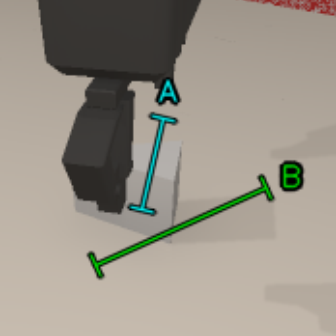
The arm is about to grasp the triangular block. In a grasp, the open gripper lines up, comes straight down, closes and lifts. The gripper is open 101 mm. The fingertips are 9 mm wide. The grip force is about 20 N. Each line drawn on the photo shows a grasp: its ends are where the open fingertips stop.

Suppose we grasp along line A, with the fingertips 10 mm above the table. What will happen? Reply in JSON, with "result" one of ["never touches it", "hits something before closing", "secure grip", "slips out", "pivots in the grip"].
{"result": "hits something before closing"}
